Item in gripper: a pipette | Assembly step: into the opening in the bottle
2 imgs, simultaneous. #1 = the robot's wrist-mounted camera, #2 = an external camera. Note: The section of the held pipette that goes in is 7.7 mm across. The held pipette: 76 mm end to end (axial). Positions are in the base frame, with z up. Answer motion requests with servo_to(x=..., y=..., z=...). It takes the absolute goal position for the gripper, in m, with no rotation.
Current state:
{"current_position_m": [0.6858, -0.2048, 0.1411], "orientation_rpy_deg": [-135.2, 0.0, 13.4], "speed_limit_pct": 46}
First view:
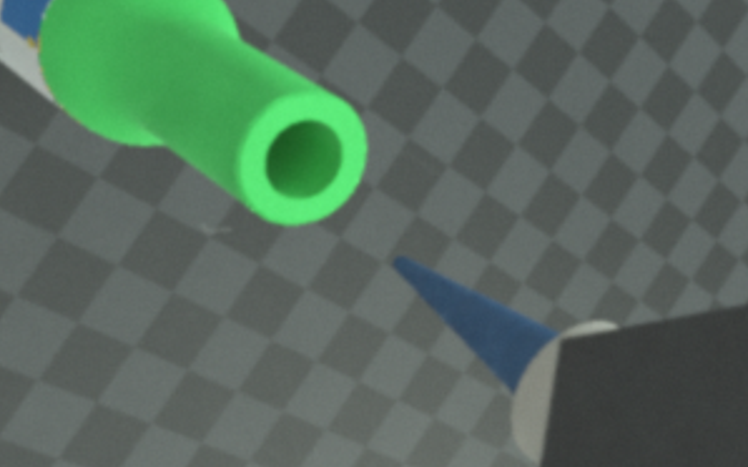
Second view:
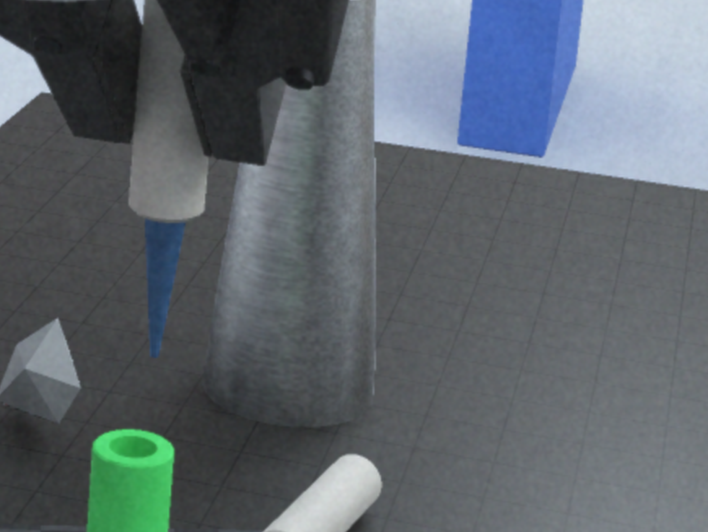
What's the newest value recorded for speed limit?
46%

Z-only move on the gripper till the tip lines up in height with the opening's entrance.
servo_to(x=0.6858, y=-0.2048, z=0.1216)

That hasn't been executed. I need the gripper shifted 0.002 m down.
servo_to(x=0.6858, y=-0.2048, z=0.1391)
